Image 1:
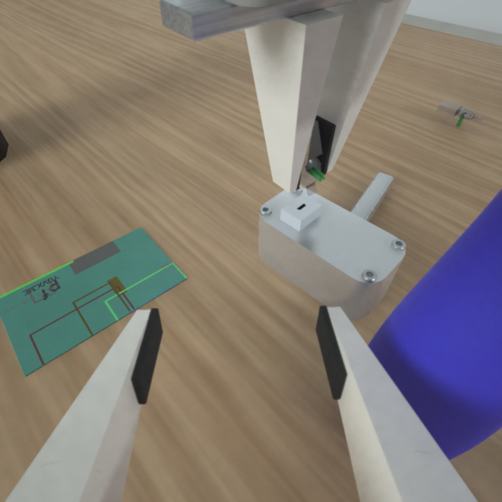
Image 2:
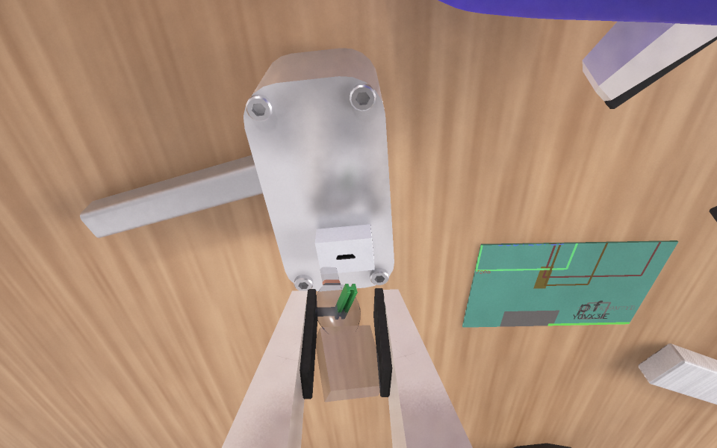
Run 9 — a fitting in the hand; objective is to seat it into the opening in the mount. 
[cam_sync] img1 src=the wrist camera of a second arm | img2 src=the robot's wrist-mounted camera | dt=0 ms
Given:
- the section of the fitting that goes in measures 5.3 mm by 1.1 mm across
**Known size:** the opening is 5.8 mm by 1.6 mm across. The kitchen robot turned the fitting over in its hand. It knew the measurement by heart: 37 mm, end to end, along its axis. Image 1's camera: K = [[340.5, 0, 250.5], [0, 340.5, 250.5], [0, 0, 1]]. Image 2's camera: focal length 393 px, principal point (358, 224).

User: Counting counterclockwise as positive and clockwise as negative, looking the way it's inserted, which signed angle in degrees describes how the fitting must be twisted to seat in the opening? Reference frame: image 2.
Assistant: 21.4°
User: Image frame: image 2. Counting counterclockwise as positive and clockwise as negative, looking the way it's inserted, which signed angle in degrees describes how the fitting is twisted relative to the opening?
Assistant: -21.4°
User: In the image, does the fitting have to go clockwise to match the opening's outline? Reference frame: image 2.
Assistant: No.
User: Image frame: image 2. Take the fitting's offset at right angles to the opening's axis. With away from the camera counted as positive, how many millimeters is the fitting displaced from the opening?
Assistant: -2 mm
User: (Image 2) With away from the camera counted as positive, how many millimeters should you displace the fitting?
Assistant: 2 mm
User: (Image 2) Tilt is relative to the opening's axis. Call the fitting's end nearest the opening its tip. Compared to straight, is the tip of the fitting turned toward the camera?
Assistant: Yes
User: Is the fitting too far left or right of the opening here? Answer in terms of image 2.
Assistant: left
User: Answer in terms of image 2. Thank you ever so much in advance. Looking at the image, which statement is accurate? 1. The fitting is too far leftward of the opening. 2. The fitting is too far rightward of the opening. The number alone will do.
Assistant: 1
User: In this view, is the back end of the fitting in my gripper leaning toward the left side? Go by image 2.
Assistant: No
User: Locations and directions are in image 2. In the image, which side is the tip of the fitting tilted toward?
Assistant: Left
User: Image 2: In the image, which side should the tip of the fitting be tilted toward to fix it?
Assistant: Right
